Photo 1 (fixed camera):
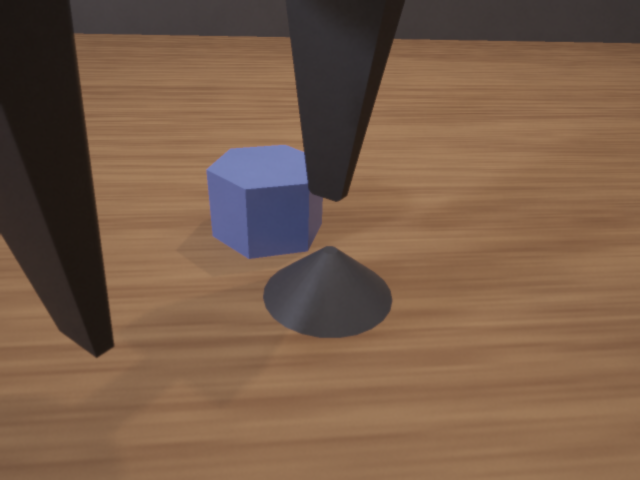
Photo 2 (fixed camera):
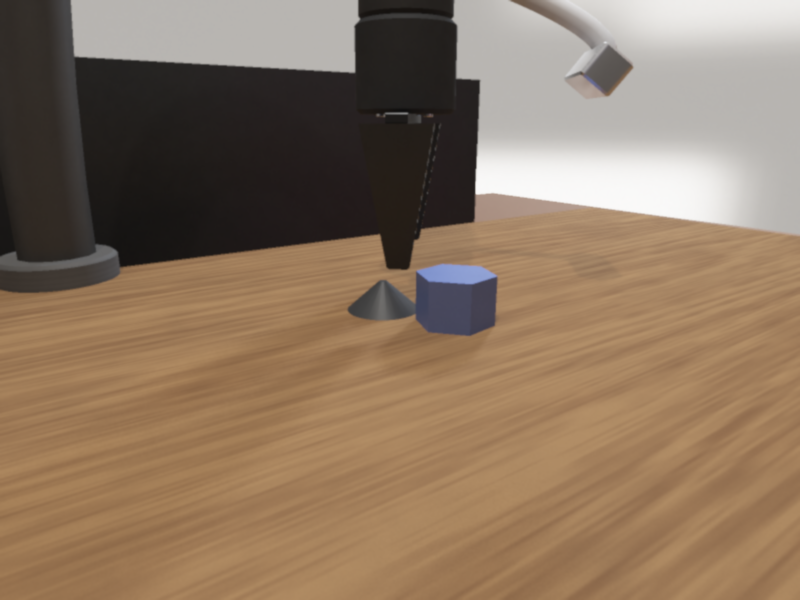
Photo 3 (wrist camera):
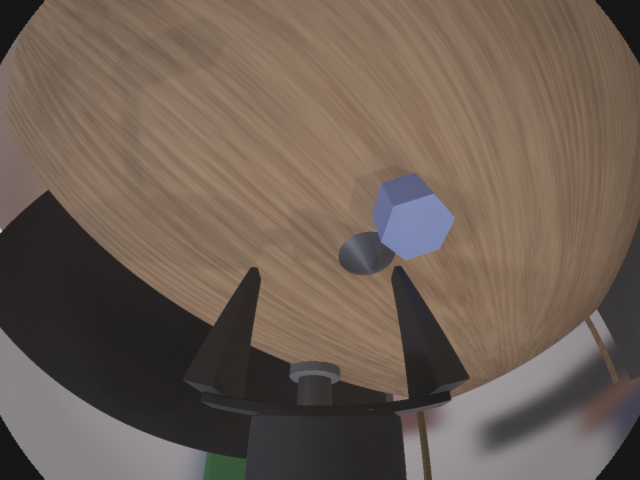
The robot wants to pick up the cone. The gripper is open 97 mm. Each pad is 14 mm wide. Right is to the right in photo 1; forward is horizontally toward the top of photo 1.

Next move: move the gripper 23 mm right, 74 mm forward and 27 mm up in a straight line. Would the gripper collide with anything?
No.
